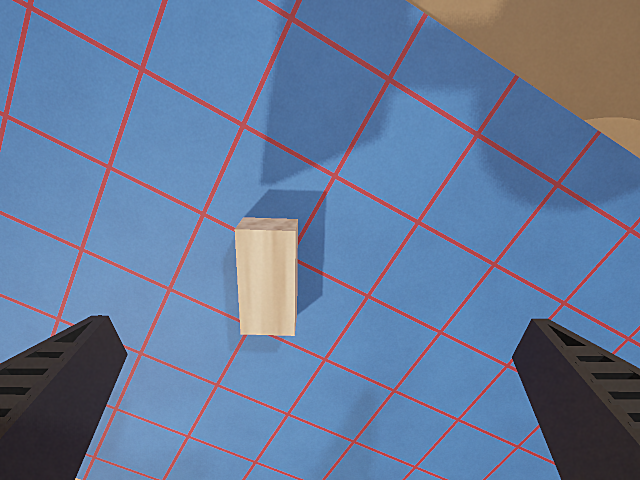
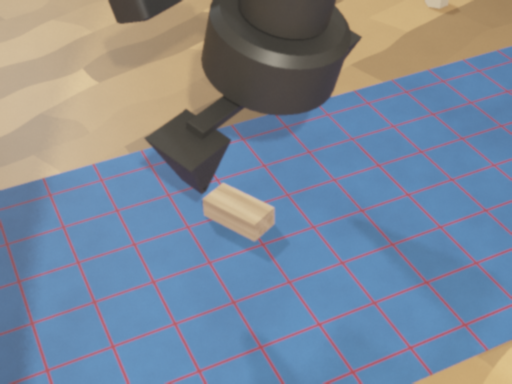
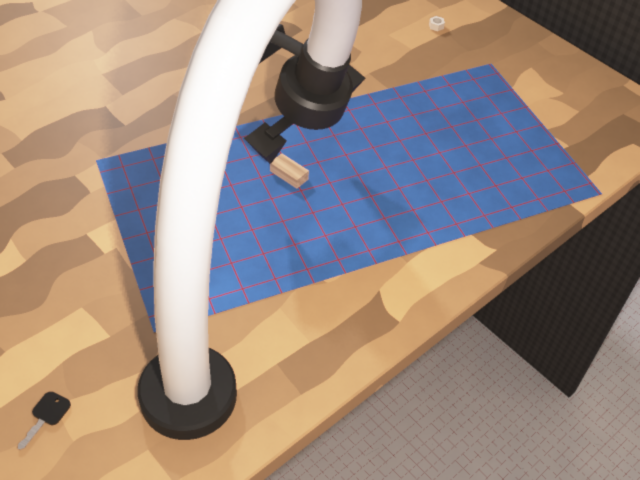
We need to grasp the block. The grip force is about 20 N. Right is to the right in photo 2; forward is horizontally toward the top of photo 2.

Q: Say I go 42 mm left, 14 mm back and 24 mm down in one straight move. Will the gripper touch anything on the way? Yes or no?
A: No
